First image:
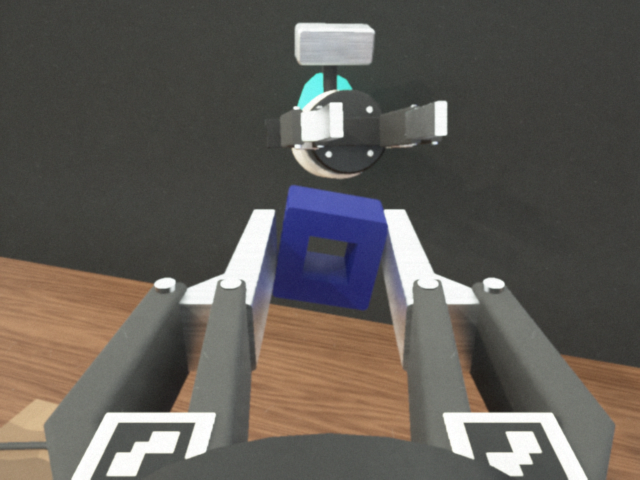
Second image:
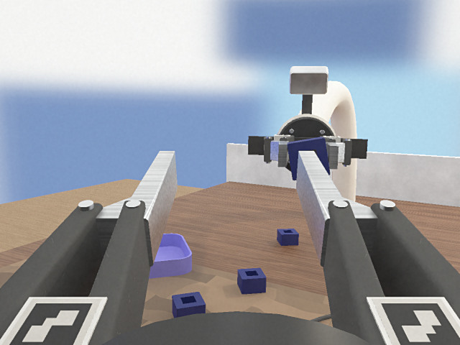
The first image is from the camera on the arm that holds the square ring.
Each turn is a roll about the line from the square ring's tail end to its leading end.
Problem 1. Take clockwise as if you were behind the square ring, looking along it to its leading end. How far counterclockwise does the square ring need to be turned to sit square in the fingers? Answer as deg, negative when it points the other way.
11
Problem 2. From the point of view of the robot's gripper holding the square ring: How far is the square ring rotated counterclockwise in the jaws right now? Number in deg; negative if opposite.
-11
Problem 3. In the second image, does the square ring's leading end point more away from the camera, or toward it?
Toward
